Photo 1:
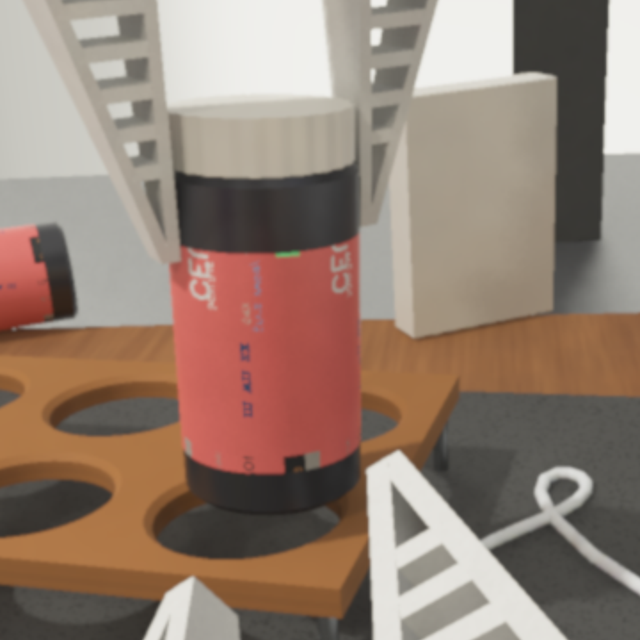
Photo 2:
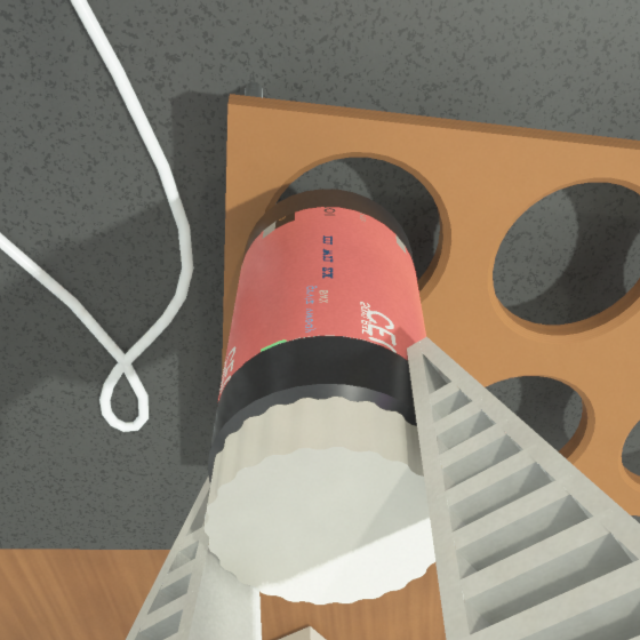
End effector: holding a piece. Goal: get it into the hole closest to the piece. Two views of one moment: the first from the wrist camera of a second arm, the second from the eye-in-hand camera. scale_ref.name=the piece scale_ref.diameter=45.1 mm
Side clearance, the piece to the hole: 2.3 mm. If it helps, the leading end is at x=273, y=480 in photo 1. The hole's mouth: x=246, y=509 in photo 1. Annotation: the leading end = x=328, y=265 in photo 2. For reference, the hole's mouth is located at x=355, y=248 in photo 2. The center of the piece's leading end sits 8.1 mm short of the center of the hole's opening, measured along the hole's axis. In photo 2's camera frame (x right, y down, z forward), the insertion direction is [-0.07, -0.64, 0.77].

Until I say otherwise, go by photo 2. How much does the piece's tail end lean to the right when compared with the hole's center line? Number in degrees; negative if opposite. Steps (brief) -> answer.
Leading end at x=328, y=265
50 mm back along its center line: x=328, y=383
If it were straight, that would be at x=339, y=377
The difference has a component of 11.7 px to the left
At about 4.6 px/mm, that's 11.7 / 4.6 = 2.5 mm
Its tail end leans asin(2.5 / 50) = 3° that way, so its leading end points to the right
Answer: -3

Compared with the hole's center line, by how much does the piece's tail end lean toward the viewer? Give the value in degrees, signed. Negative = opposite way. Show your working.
Leading end at x=328, y=265
50 mm back along its center line: x=328, y=383
If it were straight, that would be at x=339, y=377
The difference has a component of 4.8 px away from the viewer
At about 3.67 px/mm, that's 4.8 / 3.67 = 1.3 mm
Its tail end leans asin(1.3 / 50) = 1° that way, so its leading end points toward the viewer
Answer: -1

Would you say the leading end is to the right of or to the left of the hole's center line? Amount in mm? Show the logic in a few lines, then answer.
Leading end at x=328, y=265, hole at x=355, y=248
Gap along the axis ≈ 8.1 mm
Pushed straight in, it lands at x=327, y=251
Its miss has a component of 28.7 px to the left
Scale that way ≈ 3.6 px/mm
Offset = 28.7 / 3.6 = 8.0 mm
Answer: Left, 8.0 mm
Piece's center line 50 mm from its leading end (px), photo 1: x=265, y=289
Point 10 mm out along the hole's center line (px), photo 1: x=242, y=474
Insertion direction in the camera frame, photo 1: [0.06, 0.88, 0.47]
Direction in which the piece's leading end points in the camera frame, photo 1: [0.01, 0.89, 0.45]
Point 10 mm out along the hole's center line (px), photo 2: x=358, y=265
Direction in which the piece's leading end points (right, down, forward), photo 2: [-0.03, -0.66, 0.75]
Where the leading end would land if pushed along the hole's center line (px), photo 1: x=276, y=508

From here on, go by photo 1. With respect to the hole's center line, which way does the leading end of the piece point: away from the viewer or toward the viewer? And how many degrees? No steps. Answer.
Toward, 1°
